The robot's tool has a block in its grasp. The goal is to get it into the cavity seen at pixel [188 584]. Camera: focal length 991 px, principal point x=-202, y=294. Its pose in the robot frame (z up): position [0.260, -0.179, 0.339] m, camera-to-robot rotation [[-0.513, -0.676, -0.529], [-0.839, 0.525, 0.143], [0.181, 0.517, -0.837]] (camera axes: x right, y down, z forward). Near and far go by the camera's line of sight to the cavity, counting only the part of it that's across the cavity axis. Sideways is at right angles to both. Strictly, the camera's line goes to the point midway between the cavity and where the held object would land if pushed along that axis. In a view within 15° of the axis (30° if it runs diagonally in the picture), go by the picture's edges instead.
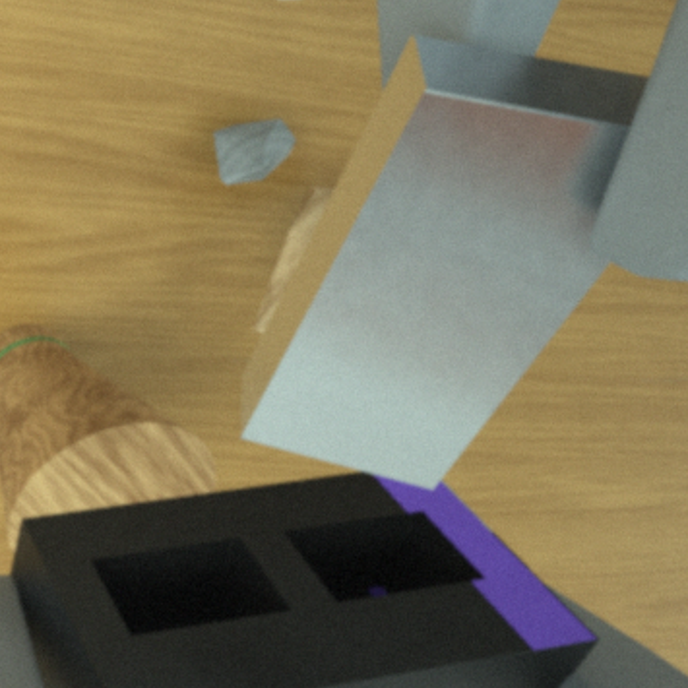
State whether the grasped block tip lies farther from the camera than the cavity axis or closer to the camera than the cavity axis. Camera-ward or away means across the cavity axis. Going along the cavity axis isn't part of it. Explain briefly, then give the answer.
Tip at x=331, y=430, cavity at x=188, y=584
Gap along the axis ≈ 18.4 mm
Pushed straight in, it lands at x=267, y=576
Its miss has a component of 40.4 px farther from the camera
Scale that way ≈ 7.71 px/mm
Offset = 40.4 / 7.71 = 5.2 mm
Answer: Farther
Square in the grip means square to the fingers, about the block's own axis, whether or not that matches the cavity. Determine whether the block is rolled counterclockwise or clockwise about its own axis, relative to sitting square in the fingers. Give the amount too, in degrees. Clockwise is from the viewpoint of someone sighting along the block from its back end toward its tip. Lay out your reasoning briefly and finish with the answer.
Across its tip, its midline runs from x=240, y=406 to x=426, y=455
Square in the fingers, that would run from x=252, y=441 to x=409, y=420
So it's rolled about 30° clockwise
Answer: Clockwise, 30°
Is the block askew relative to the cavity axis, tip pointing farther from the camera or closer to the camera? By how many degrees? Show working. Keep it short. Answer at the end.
If it were straight, the block would be seen about 54° from end-on
It's seen about 48° from end-on
Its back end leans 54 - 48 = 6° closer to the camera, so its tip points farther from the camera
Answer: Farther, 6°
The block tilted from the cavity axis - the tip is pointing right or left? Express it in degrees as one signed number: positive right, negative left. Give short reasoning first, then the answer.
Tip at x=331, y=430
30 mm back along its center line: x=524, y=121
If it were straight, that would be at x=481, y=91
The difference has a component of 49.6 px right
At about 18.44 px/mm, that's 49.6 / 18.44 = 2.7 mm
Its back end leans asin(2.7 / 30) = 5° that way, so its tip points left
Answer: -5
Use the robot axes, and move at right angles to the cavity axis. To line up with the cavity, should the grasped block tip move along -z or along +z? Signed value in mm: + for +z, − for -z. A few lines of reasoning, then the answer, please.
Move right ≈ -5.8 mm, along [-0.41, -0.58, 0.70]
Move farther from the camera ≈ -5.2 mm, along [-0.33, -0.62, -0.71]
z: -5.8 × 0.7 + -5.2 × -0.71 = -0.4 mm
Answer: -0.4
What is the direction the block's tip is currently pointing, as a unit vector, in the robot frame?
[-0.84, 0.51, -0.19]
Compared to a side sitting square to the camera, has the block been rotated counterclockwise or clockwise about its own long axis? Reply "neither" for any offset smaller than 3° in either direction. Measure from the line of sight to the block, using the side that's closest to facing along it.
Counterclockwise
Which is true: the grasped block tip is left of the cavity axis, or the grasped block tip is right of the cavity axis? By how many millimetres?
Right, 5.8 mm
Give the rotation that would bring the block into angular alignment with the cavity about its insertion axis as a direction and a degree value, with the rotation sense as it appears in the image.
anticlockwise 30 deg
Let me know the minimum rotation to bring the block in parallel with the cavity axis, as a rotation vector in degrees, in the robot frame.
[4, 7, 0]
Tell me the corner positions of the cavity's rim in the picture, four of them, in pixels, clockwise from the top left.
x=89, y=559, x=239, y=537, x=291, y=610, x=131, y=636
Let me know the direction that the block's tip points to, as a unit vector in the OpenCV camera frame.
[-0.03, 0.73, 0.68]
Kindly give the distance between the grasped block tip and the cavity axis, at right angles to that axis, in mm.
7.8 mm
